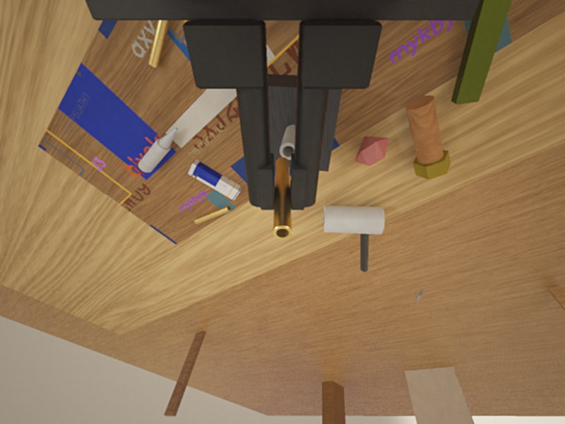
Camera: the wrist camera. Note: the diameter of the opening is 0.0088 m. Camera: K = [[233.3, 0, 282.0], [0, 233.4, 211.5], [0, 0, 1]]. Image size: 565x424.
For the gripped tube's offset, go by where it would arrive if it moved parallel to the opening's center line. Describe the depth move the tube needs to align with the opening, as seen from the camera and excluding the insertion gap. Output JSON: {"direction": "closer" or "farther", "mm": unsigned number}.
{"direction": "farther", "mm": 3.9}

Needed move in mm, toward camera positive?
-3.9 mm

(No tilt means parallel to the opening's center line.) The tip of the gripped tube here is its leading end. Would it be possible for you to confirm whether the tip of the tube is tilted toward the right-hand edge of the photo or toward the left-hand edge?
It is tilted toward the left-hand edge.

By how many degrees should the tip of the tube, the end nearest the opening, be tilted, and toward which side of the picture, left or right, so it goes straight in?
7° to the right
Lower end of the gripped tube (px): (282, 163)
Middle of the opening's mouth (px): (288, 151)
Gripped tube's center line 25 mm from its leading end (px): (282, 185)
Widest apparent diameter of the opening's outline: 12 px
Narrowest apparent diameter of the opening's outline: 11 px
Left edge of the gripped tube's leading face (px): (275, 161)
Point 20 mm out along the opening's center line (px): (285, 165)
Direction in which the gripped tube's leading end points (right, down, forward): [0.00, -0.66, 0.75]
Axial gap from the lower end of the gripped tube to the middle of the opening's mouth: 24.9 mm
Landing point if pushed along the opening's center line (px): (287, 145)
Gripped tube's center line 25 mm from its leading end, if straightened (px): (276, 185)
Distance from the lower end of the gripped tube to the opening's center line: 4.4 mm
